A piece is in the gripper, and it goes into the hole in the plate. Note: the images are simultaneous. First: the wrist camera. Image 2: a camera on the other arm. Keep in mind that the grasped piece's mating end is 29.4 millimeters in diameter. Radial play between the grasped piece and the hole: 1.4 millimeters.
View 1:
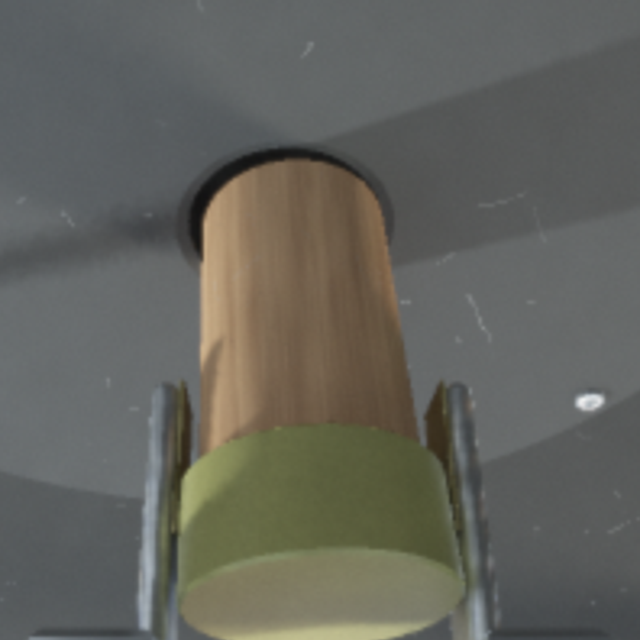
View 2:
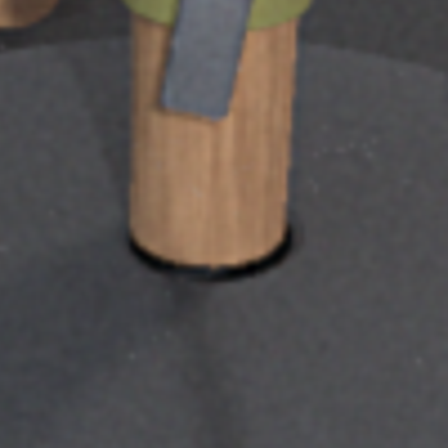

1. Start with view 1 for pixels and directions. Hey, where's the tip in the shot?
(292, 231)

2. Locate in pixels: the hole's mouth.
(285, 233)

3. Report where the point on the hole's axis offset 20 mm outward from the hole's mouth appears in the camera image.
(288, 324)

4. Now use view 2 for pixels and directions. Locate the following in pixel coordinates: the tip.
(207, 225)

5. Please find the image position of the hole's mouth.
(210, 232)

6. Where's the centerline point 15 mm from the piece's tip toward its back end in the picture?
(209, 155)

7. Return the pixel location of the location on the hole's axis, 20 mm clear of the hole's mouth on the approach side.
(210, 139)

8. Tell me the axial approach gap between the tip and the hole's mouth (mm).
1

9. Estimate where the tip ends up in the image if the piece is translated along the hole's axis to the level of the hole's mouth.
(207, 228)

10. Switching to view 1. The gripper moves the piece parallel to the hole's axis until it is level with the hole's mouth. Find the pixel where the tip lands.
(292, 228)

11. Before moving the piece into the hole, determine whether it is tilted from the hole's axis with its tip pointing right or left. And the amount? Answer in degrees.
1.0° left

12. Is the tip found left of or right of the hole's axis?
right

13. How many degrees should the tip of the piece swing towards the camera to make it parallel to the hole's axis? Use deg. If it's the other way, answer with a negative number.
-2.0

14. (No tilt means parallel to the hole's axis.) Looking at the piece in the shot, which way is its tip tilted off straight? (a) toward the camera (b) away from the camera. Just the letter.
a

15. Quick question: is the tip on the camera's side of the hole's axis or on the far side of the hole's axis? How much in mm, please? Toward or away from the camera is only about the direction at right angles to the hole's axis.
1 mm to the camera's side

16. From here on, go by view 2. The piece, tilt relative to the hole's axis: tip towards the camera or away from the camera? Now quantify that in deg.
0.9° towards

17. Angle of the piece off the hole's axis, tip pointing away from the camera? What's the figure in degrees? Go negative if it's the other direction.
-0.9
